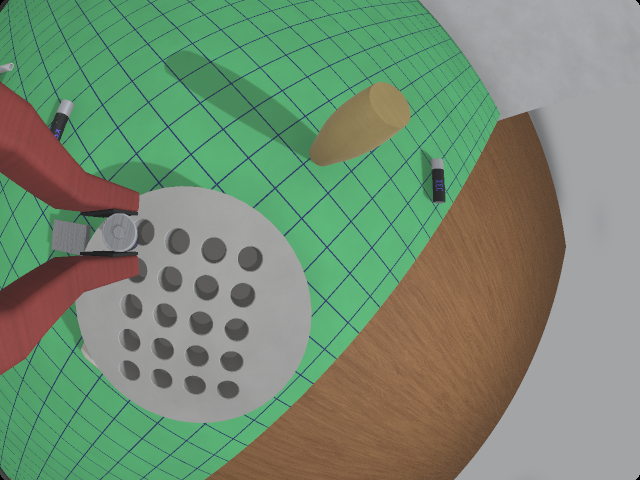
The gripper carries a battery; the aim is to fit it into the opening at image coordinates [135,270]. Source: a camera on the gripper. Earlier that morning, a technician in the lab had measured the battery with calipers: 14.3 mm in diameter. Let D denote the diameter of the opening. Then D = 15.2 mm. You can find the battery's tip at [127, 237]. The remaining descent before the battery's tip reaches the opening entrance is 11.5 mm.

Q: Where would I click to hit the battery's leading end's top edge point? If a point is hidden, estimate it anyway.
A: [126, 225]
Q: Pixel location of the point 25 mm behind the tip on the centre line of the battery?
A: [124, 235]
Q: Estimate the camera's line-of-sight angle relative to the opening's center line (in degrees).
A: 21 degrees
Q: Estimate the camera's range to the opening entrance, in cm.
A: 16.1 cm
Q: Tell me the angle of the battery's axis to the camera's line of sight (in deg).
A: 5 degrees
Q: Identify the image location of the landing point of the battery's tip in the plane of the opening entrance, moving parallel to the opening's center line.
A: [134, 238]
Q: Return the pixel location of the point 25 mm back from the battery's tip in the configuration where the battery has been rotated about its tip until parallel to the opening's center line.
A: [109, 237]
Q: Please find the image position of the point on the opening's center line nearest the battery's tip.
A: [129, 272]
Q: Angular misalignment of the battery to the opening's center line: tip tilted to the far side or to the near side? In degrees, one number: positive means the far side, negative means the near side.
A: 17
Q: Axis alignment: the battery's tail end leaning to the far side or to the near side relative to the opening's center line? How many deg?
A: Near side, 17 degrees
